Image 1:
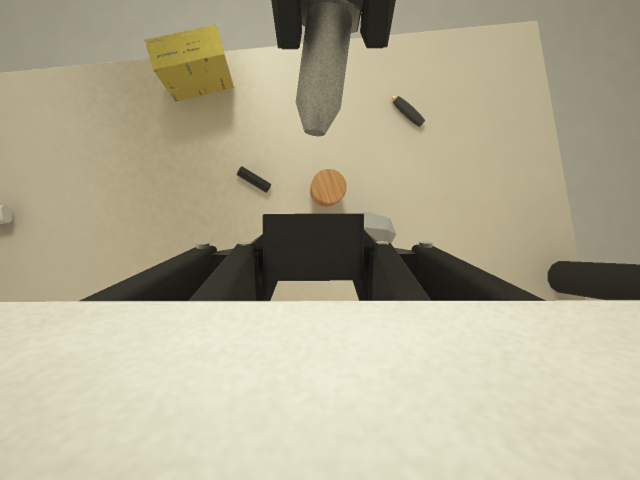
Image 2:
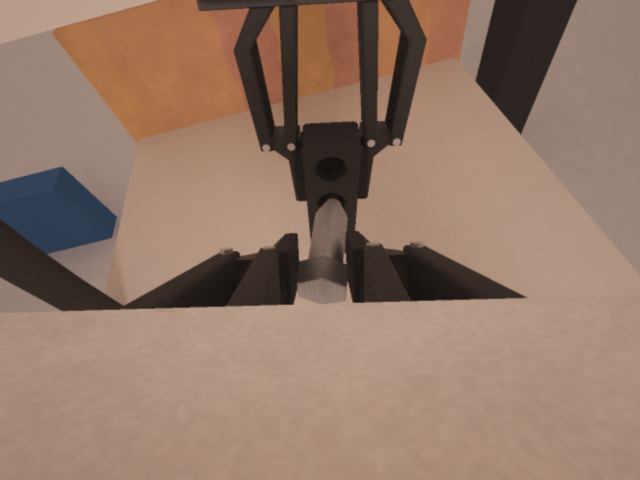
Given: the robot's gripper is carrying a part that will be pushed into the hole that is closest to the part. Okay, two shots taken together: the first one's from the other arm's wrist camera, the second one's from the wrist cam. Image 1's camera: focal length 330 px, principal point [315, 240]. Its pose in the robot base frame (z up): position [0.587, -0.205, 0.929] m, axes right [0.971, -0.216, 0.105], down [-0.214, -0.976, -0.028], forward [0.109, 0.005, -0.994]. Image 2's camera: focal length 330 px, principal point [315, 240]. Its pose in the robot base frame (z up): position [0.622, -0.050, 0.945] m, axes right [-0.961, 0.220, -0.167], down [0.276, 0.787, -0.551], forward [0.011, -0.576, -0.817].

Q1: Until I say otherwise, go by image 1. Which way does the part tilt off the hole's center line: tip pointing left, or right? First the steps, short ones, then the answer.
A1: Tip at [314, 132]
30 mm back along its center line: [325, 51]
If it were straight, that would be at [314, 50]
The difference has a component of 11.1 px right
At about 2.73 px/mm, that's 11.1 / 2.73 = 4.1 mm
Its tail end leans asin(4.1 / 30) = 8° that way, so its tip points left
Answer: Left
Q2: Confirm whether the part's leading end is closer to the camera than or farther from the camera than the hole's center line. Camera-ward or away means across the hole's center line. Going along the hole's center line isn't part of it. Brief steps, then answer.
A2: Image 1: tip at [314, 132], hole at [314, 216]
Image 2: tip at [333, 203], hole at [331, 170]
Let g be the gap along the axis, d the offset away from image 1's camera, and s the offset to the right in image 1
s ≈ 0.1 mm
In image 1 it looks 30.6 mm out along the axis: 1.0 g - 0.05 d = 30.6
In image 2 it looks 17.4 mm out along the axis: 0.65 g + 0.76 d - 0.01 s = 17.4
Solving: g = 30.4 mm, d = -3.1 mm
Answer: Closer
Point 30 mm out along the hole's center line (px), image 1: [314, 136]
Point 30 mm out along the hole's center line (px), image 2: [333, 207]
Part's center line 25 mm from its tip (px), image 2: [328, 240]
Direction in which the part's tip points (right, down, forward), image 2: [0.13, -0.80, 0.59]
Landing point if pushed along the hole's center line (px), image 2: [331, 166]
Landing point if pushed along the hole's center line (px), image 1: [315, 215]
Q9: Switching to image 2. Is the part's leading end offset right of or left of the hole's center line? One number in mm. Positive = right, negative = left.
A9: 0.0
